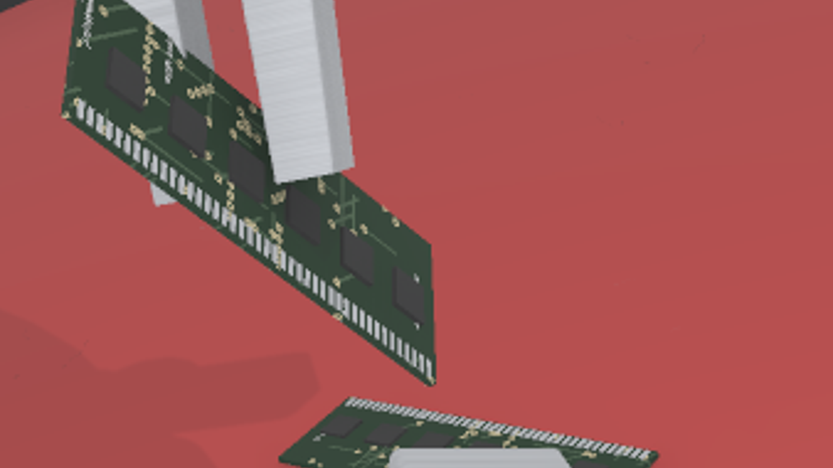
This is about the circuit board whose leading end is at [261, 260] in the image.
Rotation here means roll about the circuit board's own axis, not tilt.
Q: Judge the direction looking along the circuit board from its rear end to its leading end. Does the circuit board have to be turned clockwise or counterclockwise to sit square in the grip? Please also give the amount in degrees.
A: 24° counterclockwise

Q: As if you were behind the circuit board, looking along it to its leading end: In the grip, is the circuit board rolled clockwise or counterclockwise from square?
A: Clockwise

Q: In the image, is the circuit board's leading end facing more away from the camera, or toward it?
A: Toward

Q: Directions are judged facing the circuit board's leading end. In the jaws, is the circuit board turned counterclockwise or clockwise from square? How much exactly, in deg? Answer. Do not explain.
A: 24° counterclockwise

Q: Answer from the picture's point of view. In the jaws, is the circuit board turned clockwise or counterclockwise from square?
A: Counterclockwise
